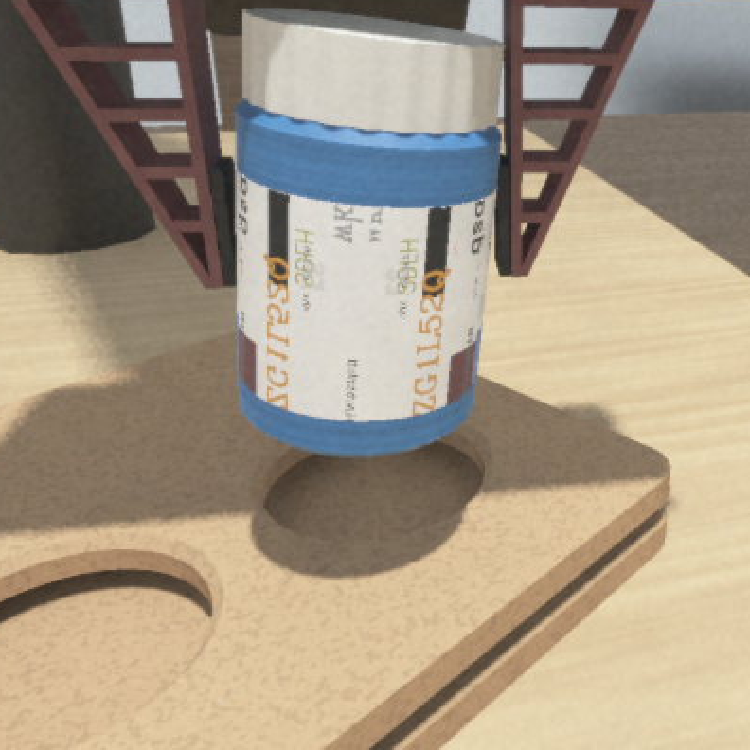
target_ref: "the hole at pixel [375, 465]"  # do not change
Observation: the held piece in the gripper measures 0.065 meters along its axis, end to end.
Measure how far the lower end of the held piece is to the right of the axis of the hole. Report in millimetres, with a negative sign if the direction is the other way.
-2.0
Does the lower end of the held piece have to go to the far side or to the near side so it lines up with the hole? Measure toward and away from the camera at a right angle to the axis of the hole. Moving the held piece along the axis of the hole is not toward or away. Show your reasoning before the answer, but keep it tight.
Leading end at (360, 401), hole at (375, 465)
Gap along the axis ≈ 28.2 mm
Pushed straight in, it lands at (370, 532)
Its miss has a component of 65.1 px to the near side
Scale that way ≈ 2.8 px/mm
Offset = 65.1 / 2.8 = 23.2 mm
Answer: Far side
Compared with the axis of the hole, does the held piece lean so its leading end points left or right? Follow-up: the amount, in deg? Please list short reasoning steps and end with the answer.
Leading end at (360, 401)
50 mm back along its center line: (374, 123)
If it were straight, that would be at (338, 120)
The difference has a component of 35.6 px right
At about 6.56 px/mm, that's 35.6 / 6.56 = 5.4 mm
Its rear end leans asin(5.4 / 50) = 6° that way, so its leading end points left
Answer: 6° left
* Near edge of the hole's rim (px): (381, 531)
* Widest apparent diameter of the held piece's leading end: 210 px
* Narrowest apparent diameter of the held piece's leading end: 100 px
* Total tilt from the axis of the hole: 6°
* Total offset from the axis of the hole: 23.4 mm
